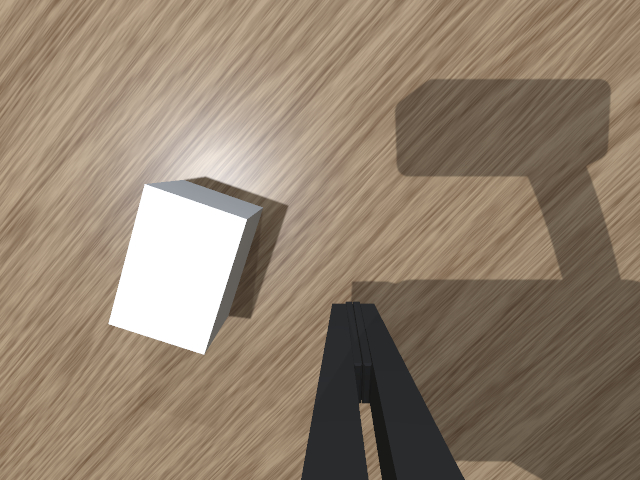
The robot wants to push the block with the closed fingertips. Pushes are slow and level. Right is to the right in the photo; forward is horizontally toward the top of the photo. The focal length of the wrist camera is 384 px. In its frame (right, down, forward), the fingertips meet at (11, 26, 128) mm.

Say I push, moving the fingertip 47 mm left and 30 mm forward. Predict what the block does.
It slides, and turns counterclockwise by about 35° (seen from above).

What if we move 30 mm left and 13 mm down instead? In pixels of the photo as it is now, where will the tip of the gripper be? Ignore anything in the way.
(267, 303)

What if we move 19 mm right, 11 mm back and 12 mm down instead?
(400, 333)
